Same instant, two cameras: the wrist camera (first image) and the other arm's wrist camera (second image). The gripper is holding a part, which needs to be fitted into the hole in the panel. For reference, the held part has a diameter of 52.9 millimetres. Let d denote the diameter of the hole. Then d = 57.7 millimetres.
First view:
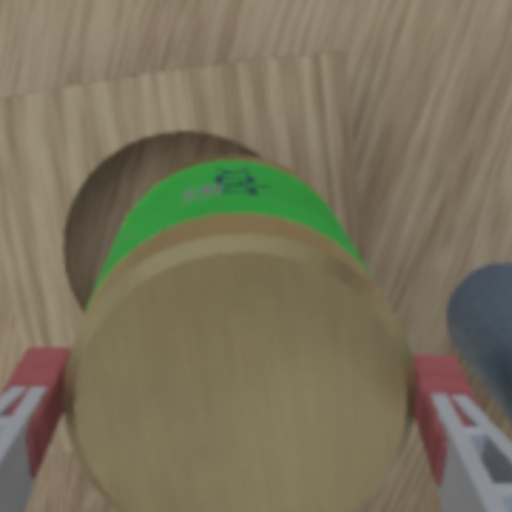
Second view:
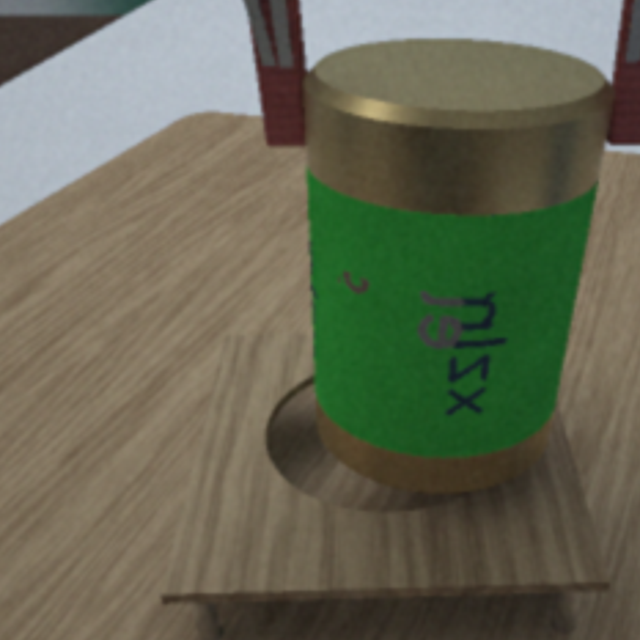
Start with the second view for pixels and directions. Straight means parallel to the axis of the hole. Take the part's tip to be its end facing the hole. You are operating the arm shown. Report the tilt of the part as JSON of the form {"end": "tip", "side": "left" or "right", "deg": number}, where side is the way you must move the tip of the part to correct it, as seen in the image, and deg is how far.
{"end": "tip", "side": "right", "deg": 3}
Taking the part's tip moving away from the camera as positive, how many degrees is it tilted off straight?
-2°
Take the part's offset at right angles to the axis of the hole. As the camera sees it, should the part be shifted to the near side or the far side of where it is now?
the far side
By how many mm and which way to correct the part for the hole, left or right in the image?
10.2 mm left
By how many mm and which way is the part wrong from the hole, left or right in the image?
10.2 mm right
